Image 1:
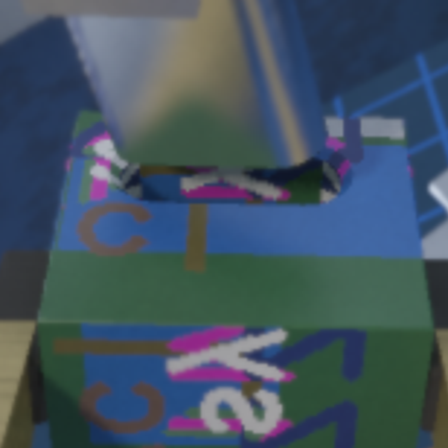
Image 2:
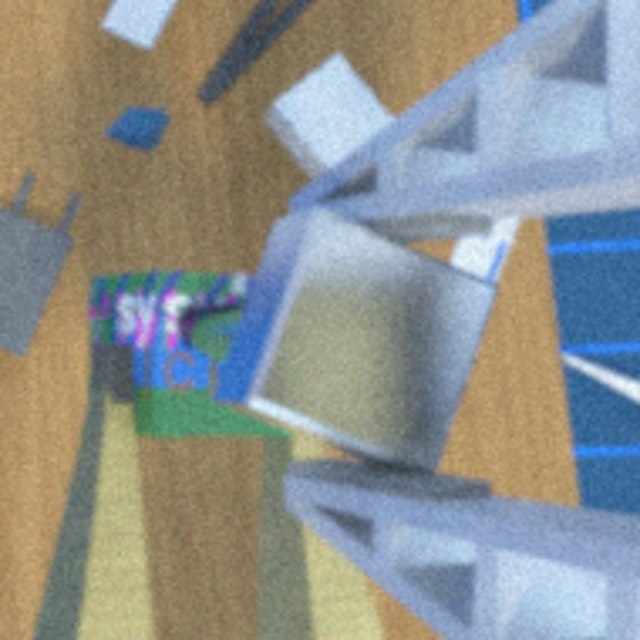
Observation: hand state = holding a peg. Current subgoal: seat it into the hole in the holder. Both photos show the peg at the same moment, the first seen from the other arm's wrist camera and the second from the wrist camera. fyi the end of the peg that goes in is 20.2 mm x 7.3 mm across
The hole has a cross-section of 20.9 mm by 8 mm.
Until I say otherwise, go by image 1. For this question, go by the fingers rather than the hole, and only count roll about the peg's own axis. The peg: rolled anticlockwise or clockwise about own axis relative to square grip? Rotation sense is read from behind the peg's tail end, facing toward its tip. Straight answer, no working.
Clockwise
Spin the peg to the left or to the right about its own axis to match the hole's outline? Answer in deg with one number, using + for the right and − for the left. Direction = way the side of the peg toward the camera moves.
20
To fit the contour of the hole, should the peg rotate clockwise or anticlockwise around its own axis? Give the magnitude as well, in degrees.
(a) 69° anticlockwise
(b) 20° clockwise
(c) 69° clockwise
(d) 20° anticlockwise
d
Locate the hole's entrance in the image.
(231, 170)
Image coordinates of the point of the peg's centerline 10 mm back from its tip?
(189, 48)
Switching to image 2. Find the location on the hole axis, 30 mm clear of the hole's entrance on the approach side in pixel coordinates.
(337, 322)
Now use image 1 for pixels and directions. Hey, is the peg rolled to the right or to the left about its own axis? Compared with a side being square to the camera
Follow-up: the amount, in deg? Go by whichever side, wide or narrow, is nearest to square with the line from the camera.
Left, 32°
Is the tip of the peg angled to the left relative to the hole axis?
No
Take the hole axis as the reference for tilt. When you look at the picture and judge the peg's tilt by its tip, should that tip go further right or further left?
The tip should go further left.
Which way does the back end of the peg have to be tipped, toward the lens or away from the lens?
Toward the lens
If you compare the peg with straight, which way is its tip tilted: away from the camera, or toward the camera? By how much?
Toward the camera, 2 degrees
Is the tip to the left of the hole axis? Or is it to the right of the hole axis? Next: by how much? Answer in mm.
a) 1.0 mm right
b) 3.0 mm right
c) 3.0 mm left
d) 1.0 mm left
d
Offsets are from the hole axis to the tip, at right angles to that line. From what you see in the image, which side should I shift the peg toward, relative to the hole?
The right
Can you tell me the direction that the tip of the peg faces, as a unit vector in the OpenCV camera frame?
[0.23, 0.77, 0.59]
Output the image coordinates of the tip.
(220, 144)
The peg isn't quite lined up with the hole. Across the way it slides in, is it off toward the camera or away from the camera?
toward
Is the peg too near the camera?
Yes
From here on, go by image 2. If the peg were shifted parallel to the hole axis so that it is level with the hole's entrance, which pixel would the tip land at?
(222, 348)
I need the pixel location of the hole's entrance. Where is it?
(227, 324)
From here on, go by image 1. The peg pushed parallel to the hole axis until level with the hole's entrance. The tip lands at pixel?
(219, 200)
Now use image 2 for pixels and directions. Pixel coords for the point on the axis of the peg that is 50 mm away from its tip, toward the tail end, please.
(377, 342)
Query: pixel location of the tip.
(243, 348)
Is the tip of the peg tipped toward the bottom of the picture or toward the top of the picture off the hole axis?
Down
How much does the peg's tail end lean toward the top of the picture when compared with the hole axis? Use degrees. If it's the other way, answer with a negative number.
2
